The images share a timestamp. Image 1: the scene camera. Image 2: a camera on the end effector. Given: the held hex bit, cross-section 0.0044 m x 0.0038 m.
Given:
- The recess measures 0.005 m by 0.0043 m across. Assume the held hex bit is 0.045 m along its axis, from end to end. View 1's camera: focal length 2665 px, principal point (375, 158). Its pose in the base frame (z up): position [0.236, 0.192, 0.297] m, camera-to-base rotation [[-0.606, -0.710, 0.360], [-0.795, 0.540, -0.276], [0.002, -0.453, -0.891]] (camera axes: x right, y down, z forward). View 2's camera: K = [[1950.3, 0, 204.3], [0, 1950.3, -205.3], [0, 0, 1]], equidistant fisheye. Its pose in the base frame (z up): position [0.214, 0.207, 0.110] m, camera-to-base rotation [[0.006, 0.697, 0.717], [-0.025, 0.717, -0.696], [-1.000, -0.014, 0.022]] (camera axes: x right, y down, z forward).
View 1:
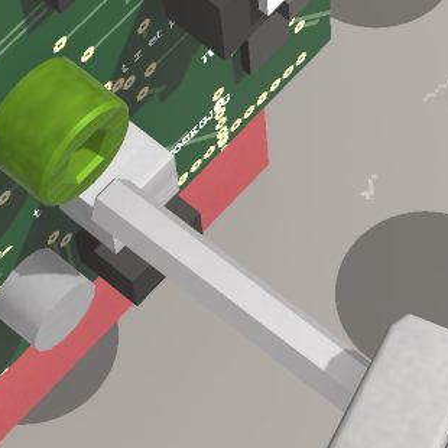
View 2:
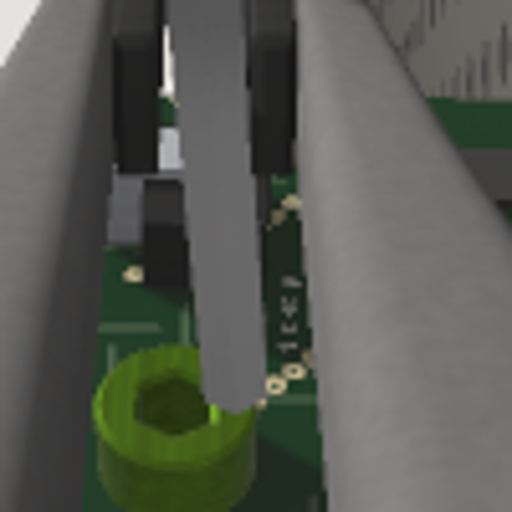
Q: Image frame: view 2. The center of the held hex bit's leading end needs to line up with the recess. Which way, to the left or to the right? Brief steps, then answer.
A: Leading end at (236, 389), recess at (175, 402)
Gap along the axis ≈ 2.1 mm
Pushed straight in, it lands at (235, 410)
Its miss has a component of 59.7 px to the right
Scale that way ≈ 16.3 px/mm
Offset = 59.7 / 16.3 = 3.7 mm
=> Left
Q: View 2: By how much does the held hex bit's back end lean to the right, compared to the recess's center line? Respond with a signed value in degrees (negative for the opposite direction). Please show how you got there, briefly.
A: Leading end at (236, 389)
30 mm back along its center line: (205, 11)
If it were straight, that would be at (242, 11)
The difference has a component of 36.6 px to the left
At about 19.86 px/mm, that's 36.6 / 19.86 = 1.8 mm
Its back end leans asin(1.8 / 30) = 3° that way, so its leading end points to the right
=> -3
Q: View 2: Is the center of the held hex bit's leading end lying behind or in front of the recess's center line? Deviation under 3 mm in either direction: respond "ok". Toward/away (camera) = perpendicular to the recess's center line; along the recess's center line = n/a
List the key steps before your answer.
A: View 2: leading end at (236, 389), recess at (175, 402)
View 1: leading end at (107, 197), recess at (88, 156)
Let g be the gap along the axis, d the offset away from view 2's camera, and s the offset to the right in view 2
s ≈ 3.7 mm
In view 2 it looks 0.7 mm out along the axis: 0.63 g + 0.78 d - 0.02 s = 0.7
In view 1 it looks 3.2 mm out along the axis: 0.93 g + 0.1 d + 0.36 s = 3.2
Solving: g = 2.1 mm, d = -0.7 mm
=> ok
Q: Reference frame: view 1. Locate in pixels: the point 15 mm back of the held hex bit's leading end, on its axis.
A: (250, 306)
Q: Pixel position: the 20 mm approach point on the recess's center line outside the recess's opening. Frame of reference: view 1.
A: (283, 309)
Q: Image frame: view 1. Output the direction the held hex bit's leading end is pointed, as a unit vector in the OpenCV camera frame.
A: [-0.76, -0.55, 0.35]
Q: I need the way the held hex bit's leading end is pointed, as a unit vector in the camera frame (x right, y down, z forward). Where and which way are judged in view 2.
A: [0.06, 0.83, 0.55]
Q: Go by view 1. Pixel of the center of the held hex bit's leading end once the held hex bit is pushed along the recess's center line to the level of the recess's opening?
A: (88, 182)
